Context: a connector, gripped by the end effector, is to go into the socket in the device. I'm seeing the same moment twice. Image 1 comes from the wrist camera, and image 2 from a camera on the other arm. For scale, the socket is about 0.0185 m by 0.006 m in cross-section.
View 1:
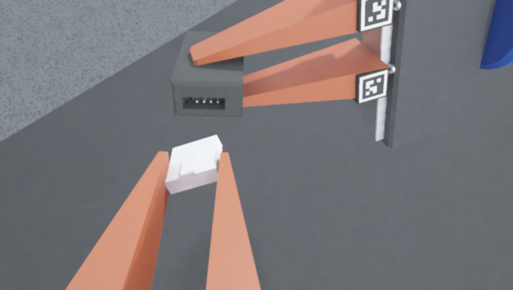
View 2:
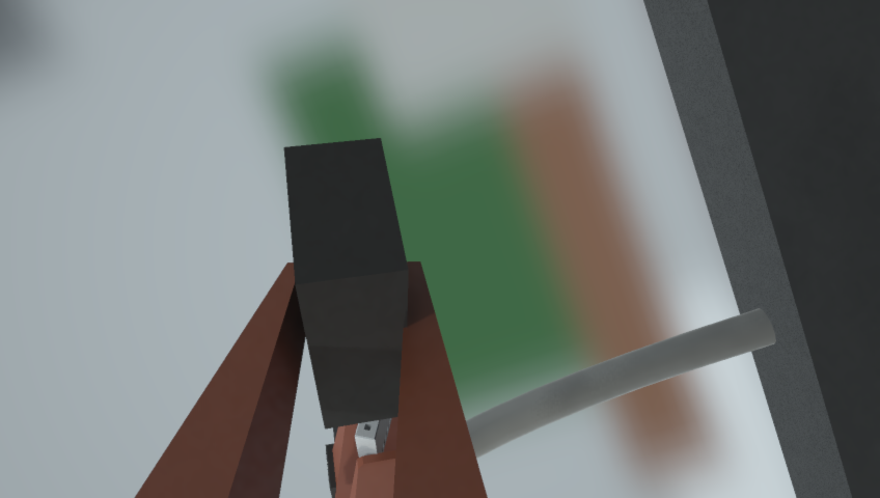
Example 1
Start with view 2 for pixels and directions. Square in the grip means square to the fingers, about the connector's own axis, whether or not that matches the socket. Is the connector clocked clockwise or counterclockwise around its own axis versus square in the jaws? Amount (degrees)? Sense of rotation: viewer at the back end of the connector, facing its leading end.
Counterclockwise, 22.1°
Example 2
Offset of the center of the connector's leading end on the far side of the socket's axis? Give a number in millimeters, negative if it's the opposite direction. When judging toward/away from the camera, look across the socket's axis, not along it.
0.1
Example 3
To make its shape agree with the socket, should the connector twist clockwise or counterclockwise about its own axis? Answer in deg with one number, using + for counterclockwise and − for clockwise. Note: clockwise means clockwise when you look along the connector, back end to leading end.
-22.1
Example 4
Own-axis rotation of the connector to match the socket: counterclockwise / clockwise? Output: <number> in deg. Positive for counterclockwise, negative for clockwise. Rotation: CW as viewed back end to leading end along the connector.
-22.1
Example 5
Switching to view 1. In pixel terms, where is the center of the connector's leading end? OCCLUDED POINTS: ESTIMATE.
[197, 146]
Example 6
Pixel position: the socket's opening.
[203, 103]
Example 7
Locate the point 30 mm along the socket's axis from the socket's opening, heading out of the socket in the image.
[196, 145]
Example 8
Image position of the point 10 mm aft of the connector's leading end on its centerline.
[195, 163]
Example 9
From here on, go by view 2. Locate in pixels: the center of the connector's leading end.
[373, 406]
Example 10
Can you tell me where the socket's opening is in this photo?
[361, 356]
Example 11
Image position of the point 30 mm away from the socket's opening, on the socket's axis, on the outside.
[366, 410]
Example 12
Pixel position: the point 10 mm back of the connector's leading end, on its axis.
[375, 421]
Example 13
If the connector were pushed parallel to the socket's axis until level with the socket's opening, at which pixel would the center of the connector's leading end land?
[370, 355]
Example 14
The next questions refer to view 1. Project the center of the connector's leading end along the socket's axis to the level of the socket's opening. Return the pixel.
[203, 107]
